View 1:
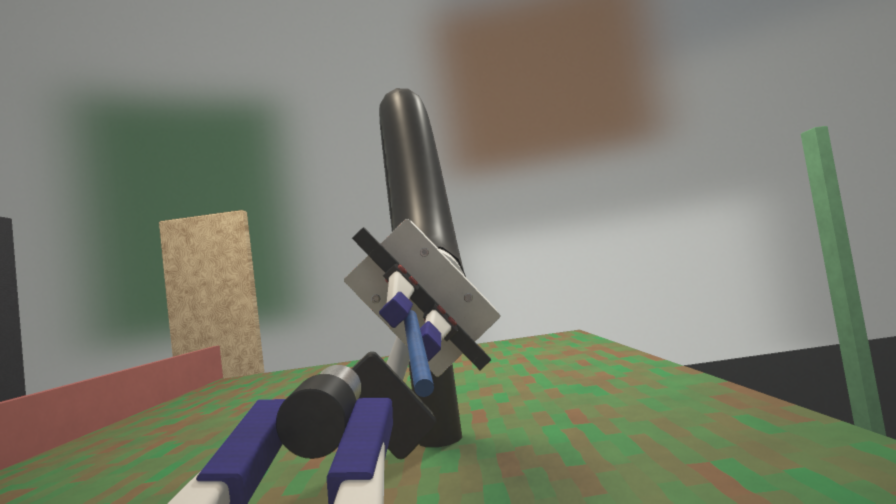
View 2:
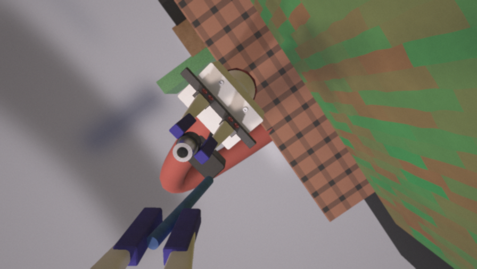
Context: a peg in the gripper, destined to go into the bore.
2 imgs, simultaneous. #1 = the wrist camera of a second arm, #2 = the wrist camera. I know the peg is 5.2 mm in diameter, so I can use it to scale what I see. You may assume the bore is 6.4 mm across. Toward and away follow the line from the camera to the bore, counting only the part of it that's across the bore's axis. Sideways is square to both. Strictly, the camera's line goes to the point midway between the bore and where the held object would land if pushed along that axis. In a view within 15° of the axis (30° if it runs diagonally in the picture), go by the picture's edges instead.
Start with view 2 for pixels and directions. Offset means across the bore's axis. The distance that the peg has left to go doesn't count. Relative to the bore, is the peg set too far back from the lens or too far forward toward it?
Too far back from the lens, 4 mm.
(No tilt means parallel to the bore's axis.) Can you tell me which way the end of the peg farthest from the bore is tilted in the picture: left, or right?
Left
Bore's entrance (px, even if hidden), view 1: (338, 387)
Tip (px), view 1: (424, 387)
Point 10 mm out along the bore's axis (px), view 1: (346, 375)
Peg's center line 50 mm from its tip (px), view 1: (411, 324)
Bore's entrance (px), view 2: (182, 152)
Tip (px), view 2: (209, 180)
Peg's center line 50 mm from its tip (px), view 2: (163, 230)
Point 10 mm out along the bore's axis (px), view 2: (178, 157)
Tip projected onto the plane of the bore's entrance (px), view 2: (211, 174)
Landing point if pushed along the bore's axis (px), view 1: (421, 398)
